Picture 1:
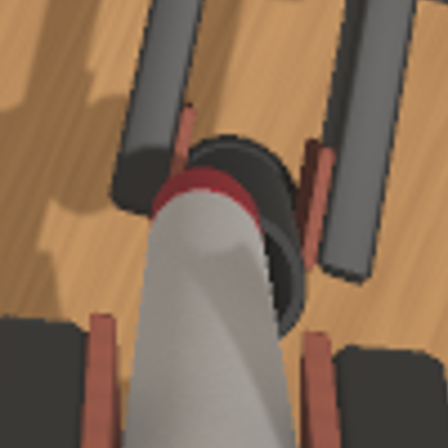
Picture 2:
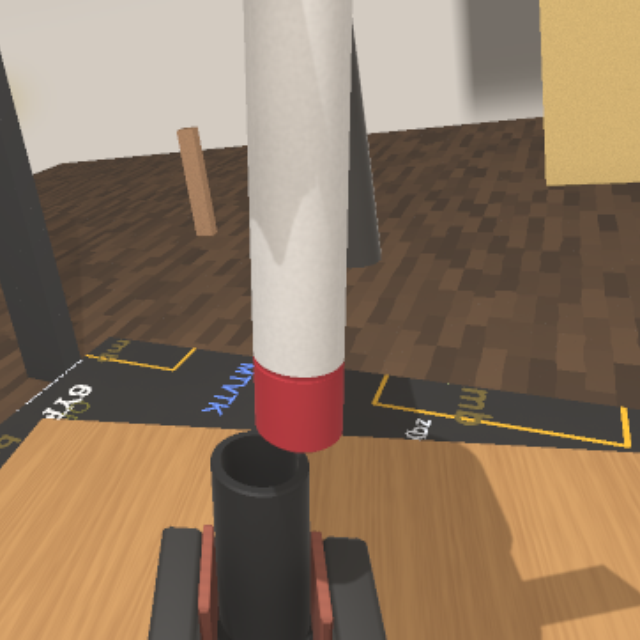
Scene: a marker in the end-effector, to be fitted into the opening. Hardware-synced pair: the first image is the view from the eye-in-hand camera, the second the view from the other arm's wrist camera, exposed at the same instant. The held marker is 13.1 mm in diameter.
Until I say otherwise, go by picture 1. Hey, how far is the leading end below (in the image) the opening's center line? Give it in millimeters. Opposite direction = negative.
-9.6
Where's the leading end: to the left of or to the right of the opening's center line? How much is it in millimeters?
Left, 3.9 mm
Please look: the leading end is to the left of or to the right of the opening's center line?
Left
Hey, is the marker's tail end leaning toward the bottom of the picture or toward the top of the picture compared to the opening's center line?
Up
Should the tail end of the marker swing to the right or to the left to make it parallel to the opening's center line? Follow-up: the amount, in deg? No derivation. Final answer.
0 degrees
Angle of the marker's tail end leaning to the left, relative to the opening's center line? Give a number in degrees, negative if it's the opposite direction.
0
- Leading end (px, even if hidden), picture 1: (205, 223)
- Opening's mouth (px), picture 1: (238, 278)
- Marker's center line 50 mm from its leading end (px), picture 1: (208, 360)
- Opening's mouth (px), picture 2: (258, 459)
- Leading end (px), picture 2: (298, 428)
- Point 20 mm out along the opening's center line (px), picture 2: (255, 357)
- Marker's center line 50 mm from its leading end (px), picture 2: (297, 103)
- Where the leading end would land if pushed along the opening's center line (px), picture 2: (299, 496)
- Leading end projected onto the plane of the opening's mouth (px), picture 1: (204, 197)
